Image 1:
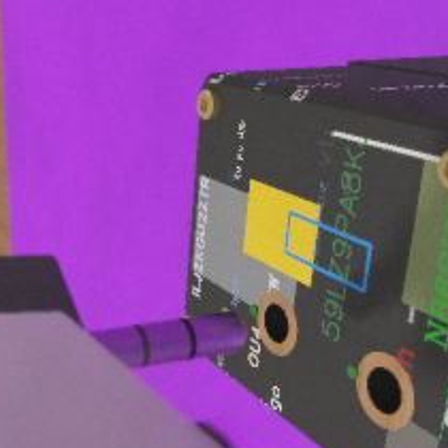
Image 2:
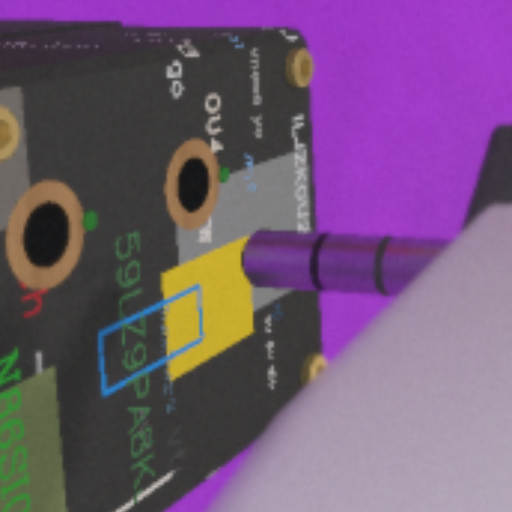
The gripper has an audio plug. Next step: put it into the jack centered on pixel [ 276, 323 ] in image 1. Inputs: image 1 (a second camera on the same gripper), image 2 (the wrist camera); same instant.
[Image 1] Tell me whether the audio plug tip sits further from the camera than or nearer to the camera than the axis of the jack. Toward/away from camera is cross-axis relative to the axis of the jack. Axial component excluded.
nearer
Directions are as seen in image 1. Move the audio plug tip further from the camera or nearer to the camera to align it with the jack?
further
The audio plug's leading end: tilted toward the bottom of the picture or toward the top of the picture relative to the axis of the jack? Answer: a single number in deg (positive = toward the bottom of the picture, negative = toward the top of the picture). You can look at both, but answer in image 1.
-1
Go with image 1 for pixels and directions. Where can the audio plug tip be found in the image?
(238, 330)
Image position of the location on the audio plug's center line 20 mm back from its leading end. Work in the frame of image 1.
(118, 349)
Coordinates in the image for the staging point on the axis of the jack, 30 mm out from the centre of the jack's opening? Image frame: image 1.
(114, 345)
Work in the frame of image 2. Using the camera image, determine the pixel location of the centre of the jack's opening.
(193, 184)
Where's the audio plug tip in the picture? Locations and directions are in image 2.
(252, 257)
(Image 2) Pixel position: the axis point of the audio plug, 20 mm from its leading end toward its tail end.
(416, 267)
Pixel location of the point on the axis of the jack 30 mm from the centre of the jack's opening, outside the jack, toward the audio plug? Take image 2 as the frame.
(416, 197)
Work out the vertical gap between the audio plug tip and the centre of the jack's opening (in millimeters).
14.9 mm
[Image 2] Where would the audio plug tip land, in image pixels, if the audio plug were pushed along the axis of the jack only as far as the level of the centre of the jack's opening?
(138, 248)
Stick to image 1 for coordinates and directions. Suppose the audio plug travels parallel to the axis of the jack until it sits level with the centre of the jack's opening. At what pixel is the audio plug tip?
(323, 319)
